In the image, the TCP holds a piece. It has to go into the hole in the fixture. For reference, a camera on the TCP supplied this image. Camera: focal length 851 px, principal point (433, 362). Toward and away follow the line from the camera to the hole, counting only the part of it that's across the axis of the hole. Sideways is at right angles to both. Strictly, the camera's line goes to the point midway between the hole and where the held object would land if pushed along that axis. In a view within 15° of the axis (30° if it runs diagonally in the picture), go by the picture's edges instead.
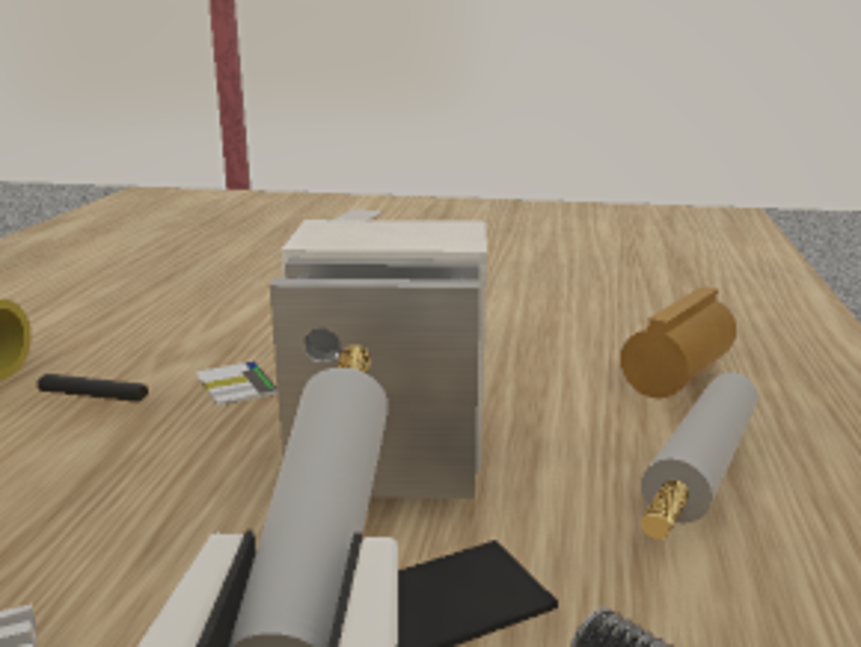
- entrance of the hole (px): (322, 345)
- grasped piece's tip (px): (356, 357)
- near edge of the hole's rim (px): (327, 330)
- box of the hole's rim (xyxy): [304, 329, 339, 361]
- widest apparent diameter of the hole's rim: 36 px
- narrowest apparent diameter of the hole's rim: 32 px
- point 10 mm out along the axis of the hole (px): (315, 359)
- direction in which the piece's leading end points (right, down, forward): [0.05, -0.53, 0.85]
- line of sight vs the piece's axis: 33°
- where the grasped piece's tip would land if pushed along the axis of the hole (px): (361, 340)
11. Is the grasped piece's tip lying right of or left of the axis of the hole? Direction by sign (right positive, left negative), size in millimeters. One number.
9.5
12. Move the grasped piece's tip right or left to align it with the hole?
left
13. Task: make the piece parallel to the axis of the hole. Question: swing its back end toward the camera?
yes
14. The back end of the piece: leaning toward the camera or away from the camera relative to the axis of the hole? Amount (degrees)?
9° away
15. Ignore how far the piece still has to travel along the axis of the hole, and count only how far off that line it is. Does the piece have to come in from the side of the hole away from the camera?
No
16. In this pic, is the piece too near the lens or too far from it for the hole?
Too near
